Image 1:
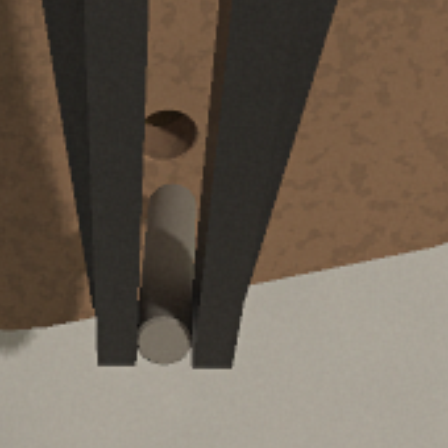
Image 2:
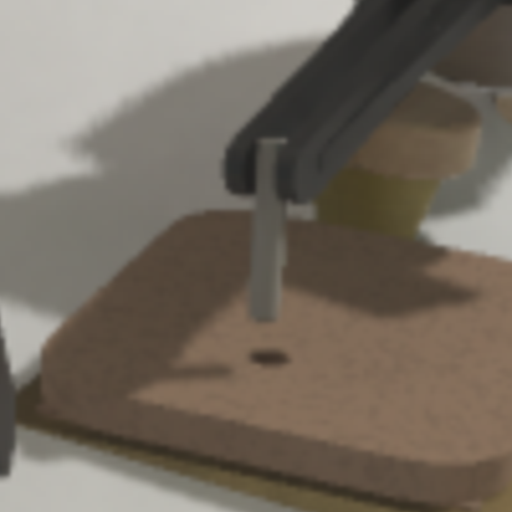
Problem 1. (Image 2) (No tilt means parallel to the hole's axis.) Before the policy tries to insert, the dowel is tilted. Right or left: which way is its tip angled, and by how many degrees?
Right, 2 degrees

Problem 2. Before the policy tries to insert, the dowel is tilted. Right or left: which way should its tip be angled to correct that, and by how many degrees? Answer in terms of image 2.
Left, 2 degrees

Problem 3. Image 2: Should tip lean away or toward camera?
away

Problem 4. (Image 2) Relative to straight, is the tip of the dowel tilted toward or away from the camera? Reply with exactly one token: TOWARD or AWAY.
TOWARD

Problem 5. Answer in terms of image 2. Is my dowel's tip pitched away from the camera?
No.

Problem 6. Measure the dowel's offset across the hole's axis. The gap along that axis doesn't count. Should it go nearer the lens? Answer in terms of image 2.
No

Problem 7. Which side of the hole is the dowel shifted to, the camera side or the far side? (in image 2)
The camera side, 3.0 mm.

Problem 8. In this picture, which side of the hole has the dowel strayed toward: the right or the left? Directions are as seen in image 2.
It has strayed toward the left.

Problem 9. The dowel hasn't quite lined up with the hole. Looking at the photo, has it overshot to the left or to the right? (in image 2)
It has overshot to the left.
